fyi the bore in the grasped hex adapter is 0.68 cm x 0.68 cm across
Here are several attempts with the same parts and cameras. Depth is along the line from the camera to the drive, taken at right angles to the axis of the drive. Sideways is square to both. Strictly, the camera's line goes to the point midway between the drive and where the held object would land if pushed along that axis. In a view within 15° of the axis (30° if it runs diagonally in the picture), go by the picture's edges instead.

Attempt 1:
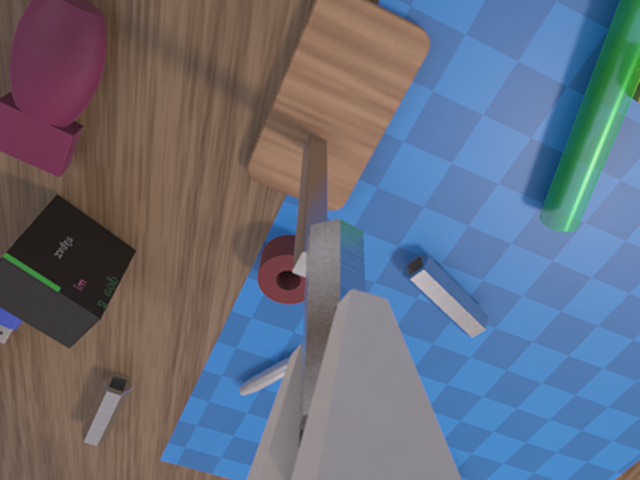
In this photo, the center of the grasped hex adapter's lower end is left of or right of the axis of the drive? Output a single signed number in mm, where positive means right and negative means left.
5.4
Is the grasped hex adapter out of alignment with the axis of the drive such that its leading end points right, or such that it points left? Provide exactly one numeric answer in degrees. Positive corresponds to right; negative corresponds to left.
1
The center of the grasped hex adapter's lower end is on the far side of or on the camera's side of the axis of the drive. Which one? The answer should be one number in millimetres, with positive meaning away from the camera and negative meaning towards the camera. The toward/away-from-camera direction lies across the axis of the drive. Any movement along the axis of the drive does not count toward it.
-9.6
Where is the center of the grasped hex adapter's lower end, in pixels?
(334, 236)

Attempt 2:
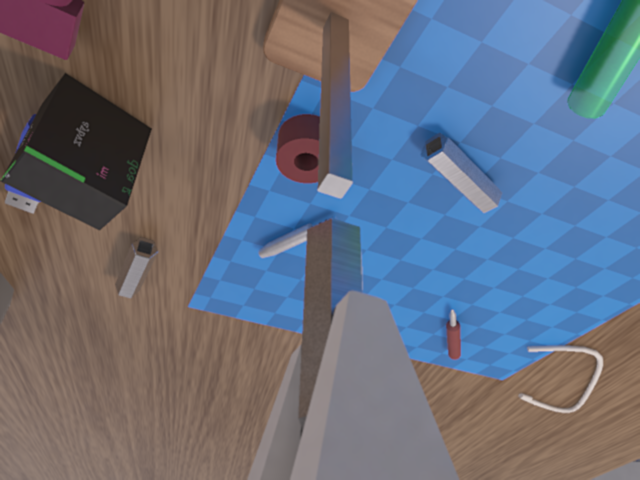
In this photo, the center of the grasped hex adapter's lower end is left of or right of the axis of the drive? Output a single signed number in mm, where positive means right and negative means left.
0.0
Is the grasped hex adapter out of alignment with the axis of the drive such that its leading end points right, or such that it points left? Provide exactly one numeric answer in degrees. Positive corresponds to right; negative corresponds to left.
0
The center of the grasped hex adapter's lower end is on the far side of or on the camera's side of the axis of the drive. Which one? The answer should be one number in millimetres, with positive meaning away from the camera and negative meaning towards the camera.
0.0
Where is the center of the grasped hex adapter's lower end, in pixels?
(334, 236)

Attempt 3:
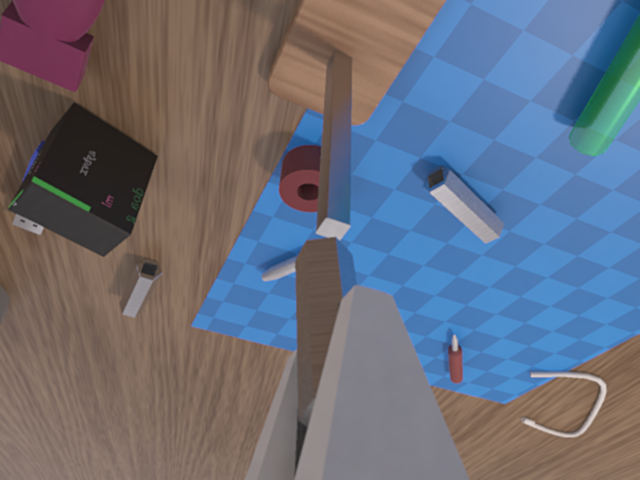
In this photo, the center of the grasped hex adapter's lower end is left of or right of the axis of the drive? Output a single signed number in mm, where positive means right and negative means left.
-1.9
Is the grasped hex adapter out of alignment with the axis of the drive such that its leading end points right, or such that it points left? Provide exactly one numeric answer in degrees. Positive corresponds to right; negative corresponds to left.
-5
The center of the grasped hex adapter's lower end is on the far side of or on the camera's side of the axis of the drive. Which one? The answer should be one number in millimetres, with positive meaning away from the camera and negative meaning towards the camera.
-0.8
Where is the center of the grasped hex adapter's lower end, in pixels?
(323, 256)

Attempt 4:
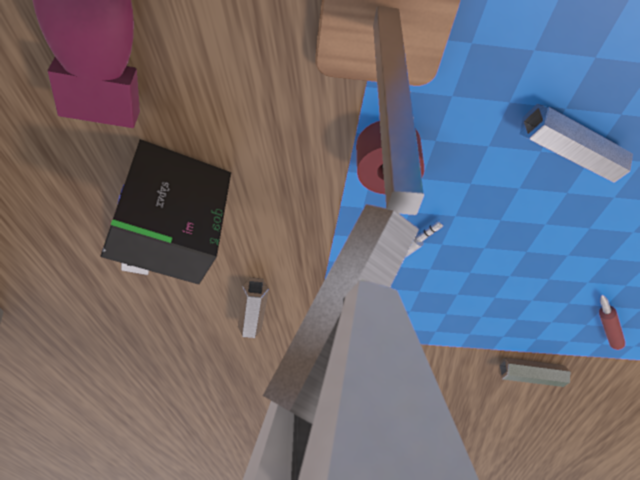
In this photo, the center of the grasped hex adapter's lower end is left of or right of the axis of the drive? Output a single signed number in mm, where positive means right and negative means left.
-3.1
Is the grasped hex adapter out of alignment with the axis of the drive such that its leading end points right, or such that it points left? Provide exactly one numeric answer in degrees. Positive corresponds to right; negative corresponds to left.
30
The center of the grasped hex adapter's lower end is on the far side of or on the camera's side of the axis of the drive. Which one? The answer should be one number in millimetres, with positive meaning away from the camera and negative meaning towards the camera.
0.7
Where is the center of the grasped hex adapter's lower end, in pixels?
(390, 221)

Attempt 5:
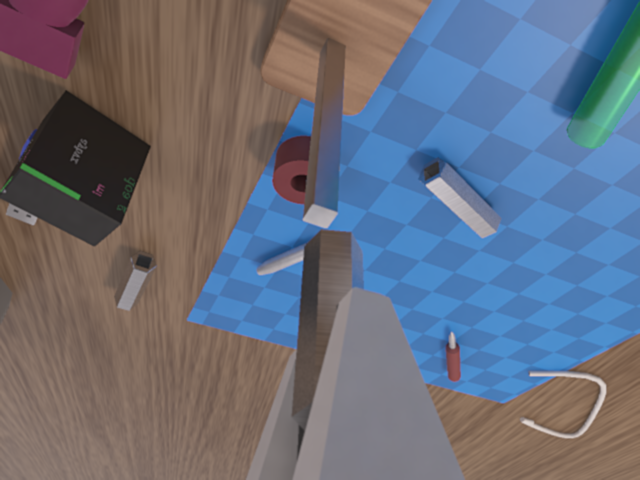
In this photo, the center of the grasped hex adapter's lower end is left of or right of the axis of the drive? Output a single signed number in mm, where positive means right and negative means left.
3.5
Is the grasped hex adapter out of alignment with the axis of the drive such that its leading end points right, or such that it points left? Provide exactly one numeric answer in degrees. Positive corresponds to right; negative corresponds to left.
-1
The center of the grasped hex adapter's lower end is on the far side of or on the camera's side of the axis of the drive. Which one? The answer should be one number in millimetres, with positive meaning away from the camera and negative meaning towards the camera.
0.1
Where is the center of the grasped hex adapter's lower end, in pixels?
(333, 247)

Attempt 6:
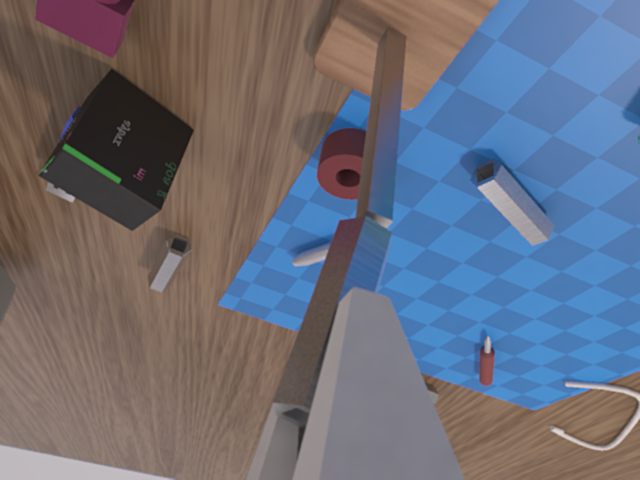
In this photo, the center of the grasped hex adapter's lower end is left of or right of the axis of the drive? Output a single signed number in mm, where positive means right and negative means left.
-1.4
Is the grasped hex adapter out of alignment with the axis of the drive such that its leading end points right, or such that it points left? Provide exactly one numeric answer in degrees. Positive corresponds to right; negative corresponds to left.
9
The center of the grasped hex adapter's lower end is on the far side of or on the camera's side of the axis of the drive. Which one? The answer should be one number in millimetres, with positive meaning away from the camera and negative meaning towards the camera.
-0.6
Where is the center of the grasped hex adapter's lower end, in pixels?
(365, 234)

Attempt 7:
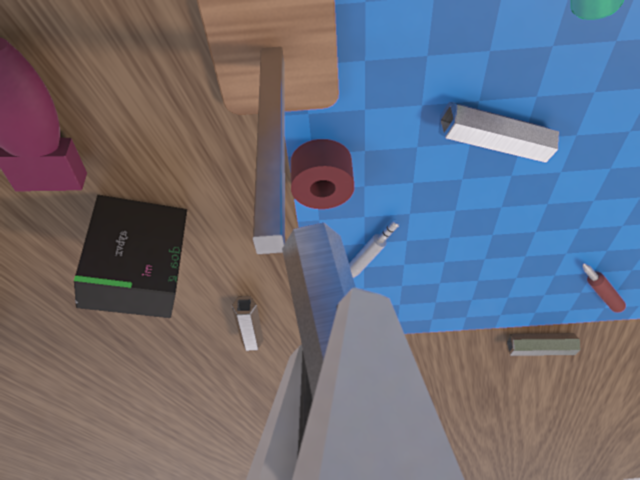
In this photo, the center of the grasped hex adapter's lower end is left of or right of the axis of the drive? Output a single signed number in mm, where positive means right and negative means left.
9.1
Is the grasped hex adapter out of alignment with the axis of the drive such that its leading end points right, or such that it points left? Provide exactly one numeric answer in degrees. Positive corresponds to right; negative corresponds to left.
-9
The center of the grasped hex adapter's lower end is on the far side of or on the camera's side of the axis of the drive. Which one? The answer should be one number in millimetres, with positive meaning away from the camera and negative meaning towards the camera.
-2.8
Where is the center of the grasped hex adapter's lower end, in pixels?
(311, 241)

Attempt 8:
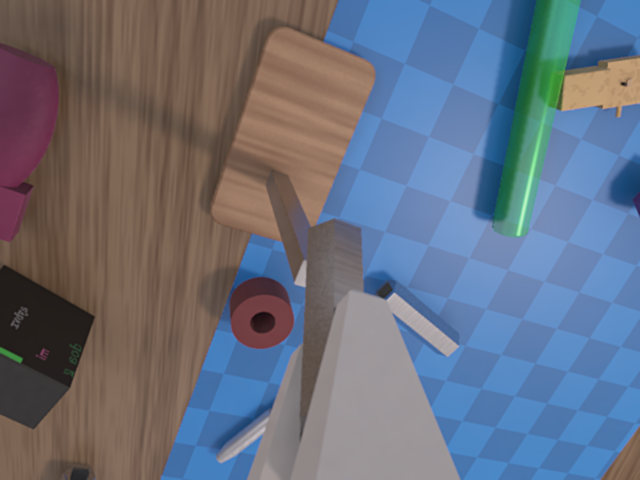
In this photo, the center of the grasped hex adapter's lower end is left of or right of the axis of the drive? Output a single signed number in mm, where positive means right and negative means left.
8.1
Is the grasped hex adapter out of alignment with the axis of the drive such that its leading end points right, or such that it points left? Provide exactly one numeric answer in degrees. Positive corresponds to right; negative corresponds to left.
20
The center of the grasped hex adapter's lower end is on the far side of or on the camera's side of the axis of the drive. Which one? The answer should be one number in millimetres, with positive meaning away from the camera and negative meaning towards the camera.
-8.2
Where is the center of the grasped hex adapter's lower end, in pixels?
(334, 236)
